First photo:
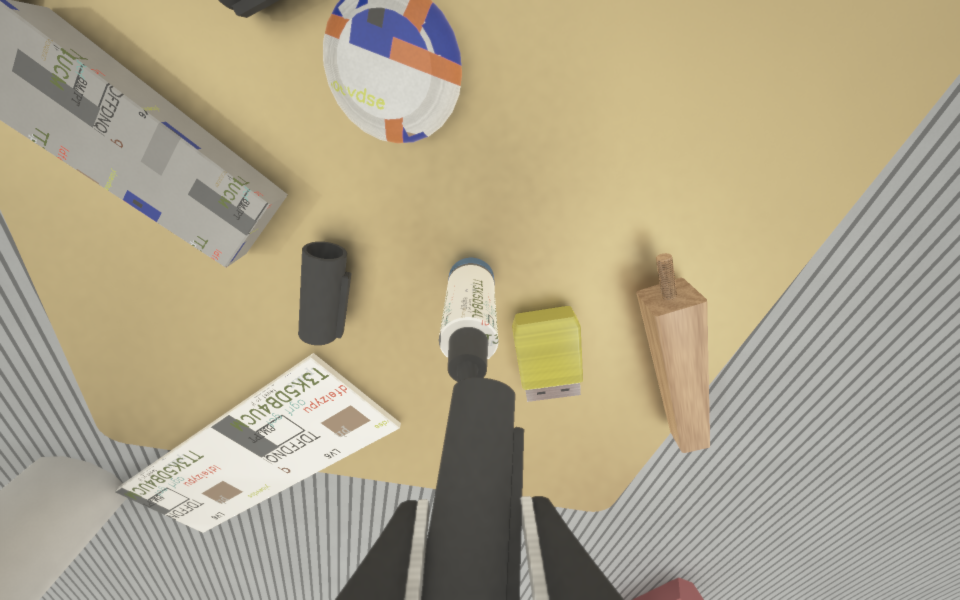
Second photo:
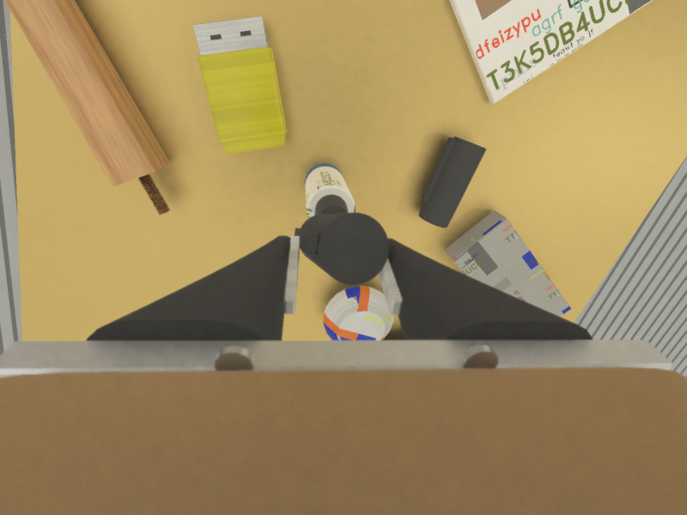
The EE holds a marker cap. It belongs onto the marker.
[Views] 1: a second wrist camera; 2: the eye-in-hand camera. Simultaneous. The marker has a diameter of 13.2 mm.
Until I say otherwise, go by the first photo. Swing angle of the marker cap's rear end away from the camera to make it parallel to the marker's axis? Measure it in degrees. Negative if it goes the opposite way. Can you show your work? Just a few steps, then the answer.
If it were straight, the marker cap would be seen about 46° from end-on
It's seen about 65° from end-on
Its rear end leans 65 - 46 = 19° away from the camera, so its leading end points toward the camera
So: -19
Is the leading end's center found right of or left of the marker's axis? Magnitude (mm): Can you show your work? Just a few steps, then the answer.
Leading end at (484, 391), marker at (466, 390)
Gap along the axis ≈ 2.9 mm
Pushed straight on, it lands at (484, 383)
Its miss has a component of 17.5 px right
Scale that way ≈ 3.6 px/mm
Offset = 17.5 / 3.6 = 4.9 mm
So: Right, 4.9 mm
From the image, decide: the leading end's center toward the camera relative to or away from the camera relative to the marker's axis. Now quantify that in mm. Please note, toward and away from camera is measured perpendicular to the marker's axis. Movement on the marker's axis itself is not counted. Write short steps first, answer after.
The first photo: leading end at (484, 391), marker at (466, 390)
The second photo: leading end at (322, 238), marker at (335, 229)
Let g be the gap along the axis, d the offset away from the first photo's camera, and s the offset to the right in the first photo
s ≈ 4.9 mm
In the first photo it looks 0.2 mm out along the axis: 0.72 g + 0.7 d - 0.02 s = 0.2
In the second photo it looks 2.1 mm out along the axis: 0.36 g - 0.89 d - 0.27 s = 2.1
Solving: g = 3.0 mm, d = -2.6 mm
So: Toward, 2.6 mm
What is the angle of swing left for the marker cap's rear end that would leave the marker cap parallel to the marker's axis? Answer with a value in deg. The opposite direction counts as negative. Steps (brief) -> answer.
Leading end at (484, 391)
30 mm back along its center line: (469, 524)
If it were straight, that would be at (485, 508)
The difference has a component of 15.6 px left
At about 4.94 px/mm, that's 15.6 / 4.94 = 3.2 mm
Its rear end leans asin(3.2 / 30) = 6° that way, so its leading end points right
So: -6
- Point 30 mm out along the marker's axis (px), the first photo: (461, 500)
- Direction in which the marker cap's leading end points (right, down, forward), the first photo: [0.11, -0.75, 0.65]
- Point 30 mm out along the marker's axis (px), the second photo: (345, 267)
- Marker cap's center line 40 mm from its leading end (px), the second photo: (351, 247)
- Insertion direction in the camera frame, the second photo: [-0.11, -0.43, 0.90]
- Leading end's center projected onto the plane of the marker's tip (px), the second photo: (321, 235)
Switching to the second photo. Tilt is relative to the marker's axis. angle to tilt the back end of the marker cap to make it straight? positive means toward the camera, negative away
-17°
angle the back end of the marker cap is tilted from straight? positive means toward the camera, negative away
+17°
